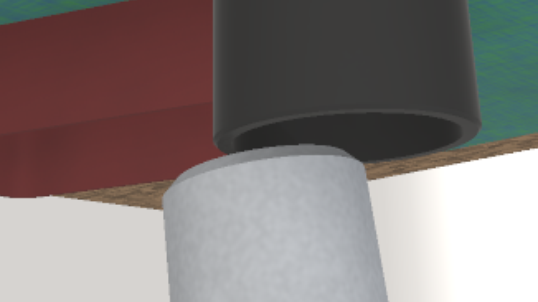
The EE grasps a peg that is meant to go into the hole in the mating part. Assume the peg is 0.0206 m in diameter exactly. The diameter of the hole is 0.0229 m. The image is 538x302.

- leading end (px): (263, 171)
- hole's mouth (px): (347, 140)
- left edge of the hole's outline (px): (231, 146)
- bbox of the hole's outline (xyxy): [232, 112, 463, 163]
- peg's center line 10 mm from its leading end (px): (276, 274)
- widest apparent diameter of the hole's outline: 232 px
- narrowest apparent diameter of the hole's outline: 49 px
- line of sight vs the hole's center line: 78.3 degrees
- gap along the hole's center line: 1.5 mm
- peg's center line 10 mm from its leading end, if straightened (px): (265, 276)
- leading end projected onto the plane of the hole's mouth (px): (262, 155)
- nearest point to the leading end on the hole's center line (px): (348, 156)
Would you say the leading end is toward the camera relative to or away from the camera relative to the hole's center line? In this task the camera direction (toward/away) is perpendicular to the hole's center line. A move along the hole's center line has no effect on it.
away
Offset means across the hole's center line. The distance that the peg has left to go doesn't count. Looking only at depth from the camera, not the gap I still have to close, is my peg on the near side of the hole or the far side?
It's on the far side.
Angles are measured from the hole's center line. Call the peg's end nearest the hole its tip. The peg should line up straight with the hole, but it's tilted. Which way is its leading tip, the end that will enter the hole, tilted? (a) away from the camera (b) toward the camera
a
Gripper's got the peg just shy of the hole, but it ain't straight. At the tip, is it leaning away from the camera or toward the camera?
Away
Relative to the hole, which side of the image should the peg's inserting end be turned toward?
Right
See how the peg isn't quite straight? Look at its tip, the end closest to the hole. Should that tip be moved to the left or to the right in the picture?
Right
